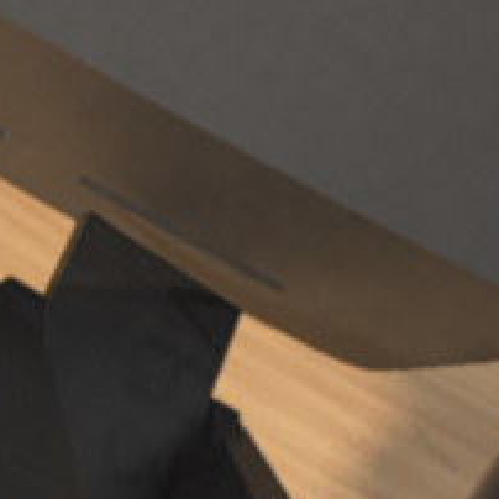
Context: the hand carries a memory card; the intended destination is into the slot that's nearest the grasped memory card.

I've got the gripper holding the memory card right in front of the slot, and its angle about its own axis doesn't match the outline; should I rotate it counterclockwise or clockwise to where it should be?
Rotate it 23.4° counterclockwise.
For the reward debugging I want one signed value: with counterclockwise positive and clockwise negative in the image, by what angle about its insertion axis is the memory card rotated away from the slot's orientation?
-23.4°
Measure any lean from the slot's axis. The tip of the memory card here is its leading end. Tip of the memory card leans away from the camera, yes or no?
Yes
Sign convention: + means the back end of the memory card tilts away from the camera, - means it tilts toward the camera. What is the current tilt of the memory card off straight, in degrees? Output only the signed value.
-12.0
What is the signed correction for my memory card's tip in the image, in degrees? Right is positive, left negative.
6.5°
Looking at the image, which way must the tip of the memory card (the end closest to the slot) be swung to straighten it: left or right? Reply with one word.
right
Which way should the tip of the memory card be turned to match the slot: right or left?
Right
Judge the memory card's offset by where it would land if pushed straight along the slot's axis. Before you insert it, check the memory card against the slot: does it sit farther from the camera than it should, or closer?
Farther
